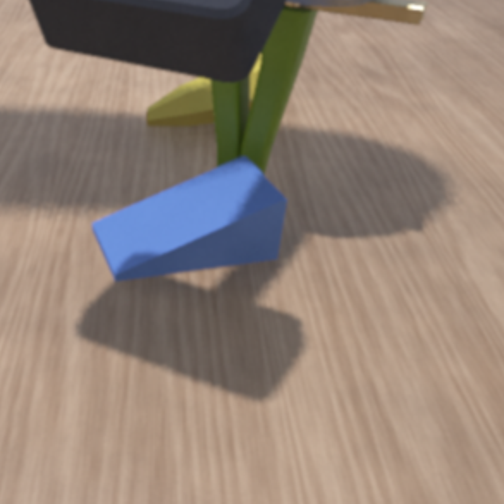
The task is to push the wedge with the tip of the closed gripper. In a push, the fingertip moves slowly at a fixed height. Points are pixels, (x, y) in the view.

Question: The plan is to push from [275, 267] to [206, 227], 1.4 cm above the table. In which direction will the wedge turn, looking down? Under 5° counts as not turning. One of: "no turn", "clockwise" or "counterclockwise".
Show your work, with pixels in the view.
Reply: In the view, it goes mostly left.
The center of mass is at [204, 221]. Projected to the push's height, it's at [205, 210].
The push's line passes below the center of mass.
Pushing left, below the center of mass, turns it clockwise.
Answer: clockwise
